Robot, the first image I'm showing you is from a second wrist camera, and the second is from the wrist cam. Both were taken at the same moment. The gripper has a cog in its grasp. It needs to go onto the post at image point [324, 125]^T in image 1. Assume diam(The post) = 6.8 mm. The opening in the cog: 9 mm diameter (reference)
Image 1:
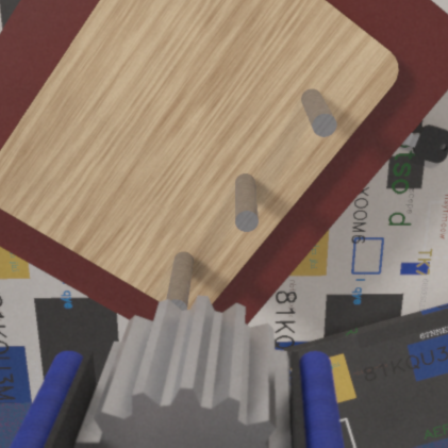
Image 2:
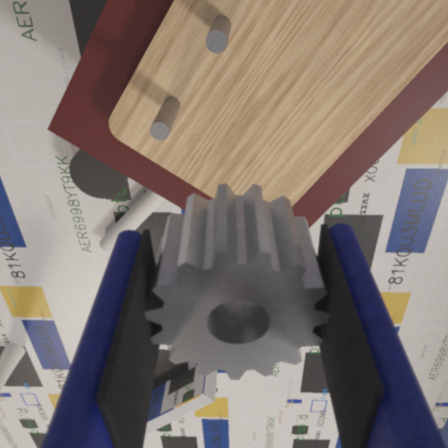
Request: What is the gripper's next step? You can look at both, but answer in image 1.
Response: Swing the cog's back end 3° to the right, pivoting on its leading end. Move the cog 31.4 mm to the right and 6.2 mm nearer to the camera. Then push it straight on.
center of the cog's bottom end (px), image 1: (199, 373)
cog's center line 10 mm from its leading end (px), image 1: (191, 429)
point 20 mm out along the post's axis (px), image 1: (336, 150)
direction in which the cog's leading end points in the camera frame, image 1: [-0.01, -0.31, 0.95]
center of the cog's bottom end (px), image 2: (236, 248)
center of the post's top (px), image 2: (159, 131)
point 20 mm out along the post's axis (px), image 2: (148, 156)
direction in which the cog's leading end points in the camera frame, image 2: [-0.03, -0.58, 0.82]
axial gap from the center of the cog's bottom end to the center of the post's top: 81.9 mm
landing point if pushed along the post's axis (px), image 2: (244, 98)
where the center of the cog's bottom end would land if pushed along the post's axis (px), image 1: (216, 165)
